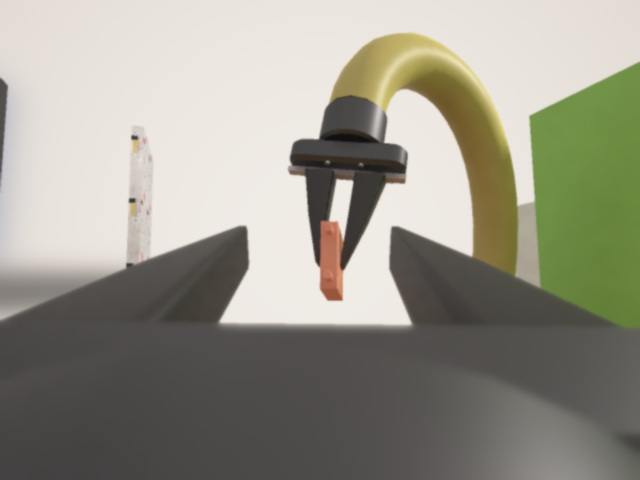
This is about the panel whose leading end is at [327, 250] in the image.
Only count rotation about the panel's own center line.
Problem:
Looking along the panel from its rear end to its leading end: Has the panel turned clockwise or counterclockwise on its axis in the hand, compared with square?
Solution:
Clockwise
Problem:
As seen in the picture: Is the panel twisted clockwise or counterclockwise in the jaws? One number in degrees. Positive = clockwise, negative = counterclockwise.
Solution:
-9
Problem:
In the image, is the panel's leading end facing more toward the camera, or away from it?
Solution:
Toward
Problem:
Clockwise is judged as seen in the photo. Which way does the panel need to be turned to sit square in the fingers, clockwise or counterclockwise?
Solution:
Clockwise
